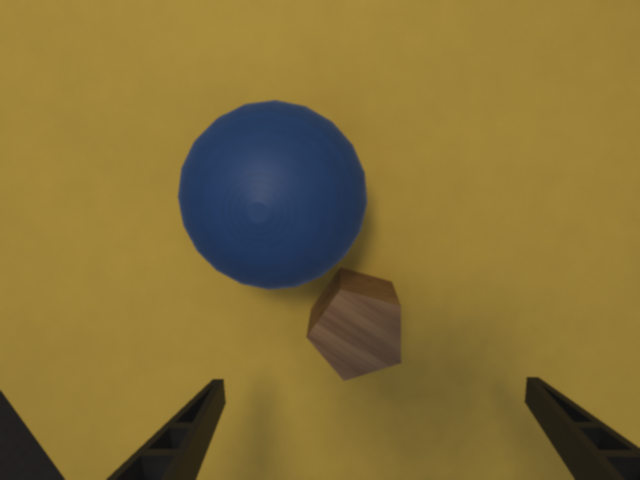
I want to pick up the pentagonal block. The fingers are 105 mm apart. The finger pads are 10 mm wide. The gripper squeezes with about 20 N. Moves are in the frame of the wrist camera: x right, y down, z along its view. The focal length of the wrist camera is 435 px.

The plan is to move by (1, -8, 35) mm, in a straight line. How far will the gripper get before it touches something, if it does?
All the way

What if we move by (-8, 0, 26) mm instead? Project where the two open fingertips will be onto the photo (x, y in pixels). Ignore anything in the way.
(218, 369) and (474, 367)

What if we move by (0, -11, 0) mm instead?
(224, 361) and (525, 358)

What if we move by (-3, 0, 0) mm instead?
(216, 391) and (516, 389)

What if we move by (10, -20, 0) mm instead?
(254, 334) and (556, 331)
